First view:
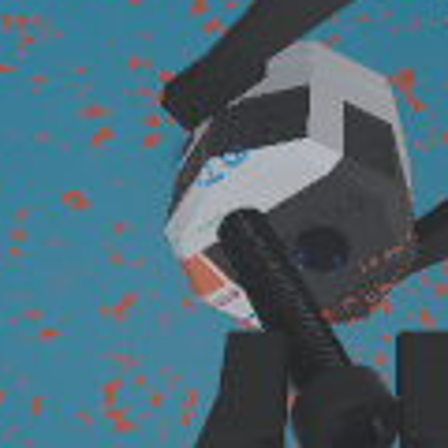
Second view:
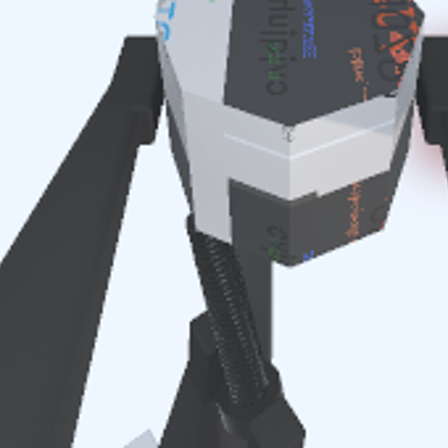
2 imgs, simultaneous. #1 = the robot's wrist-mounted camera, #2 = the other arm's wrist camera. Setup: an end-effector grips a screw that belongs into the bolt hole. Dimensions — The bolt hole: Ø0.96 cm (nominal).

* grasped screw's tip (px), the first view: (241, 228)
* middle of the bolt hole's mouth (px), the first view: (321, 249)
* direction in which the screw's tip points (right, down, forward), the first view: [-0.38, -0.43, 0.82]
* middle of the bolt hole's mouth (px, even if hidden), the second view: (304, 180)
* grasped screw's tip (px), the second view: (205, 216)
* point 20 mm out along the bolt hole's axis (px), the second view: (303, 249)
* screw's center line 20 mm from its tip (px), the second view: (229, 310)
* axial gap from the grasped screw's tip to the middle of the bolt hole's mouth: 11.4 mm
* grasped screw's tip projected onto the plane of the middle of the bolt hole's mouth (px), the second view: (202, 175)
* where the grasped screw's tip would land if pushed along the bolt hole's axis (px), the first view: (247, 181)
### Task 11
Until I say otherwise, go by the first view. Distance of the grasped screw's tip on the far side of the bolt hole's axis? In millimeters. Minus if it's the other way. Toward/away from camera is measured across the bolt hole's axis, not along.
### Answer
-12.6
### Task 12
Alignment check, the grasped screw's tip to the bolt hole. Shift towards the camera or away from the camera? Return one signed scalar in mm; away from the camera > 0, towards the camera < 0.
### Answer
12.6
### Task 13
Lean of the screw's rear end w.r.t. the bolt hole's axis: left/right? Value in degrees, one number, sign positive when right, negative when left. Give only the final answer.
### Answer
22
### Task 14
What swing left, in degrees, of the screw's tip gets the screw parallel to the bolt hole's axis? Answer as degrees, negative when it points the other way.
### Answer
-22
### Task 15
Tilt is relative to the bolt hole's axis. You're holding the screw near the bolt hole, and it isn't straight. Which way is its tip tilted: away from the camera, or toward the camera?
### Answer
away
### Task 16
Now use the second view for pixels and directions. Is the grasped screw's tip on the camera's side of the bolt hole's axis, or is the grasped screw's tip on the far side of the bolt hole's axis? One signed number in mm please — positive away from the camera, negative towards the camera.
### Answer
2.3
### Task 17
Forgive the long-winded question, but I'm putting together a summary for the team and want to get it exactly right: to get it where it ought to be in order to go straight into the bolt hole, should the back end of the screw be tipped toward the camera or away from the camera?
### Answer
Away
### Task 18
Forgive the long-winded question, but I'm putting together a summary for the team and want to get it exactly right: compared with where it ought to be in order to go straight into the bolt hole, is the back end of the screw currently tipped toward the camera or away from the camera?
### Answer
Toward
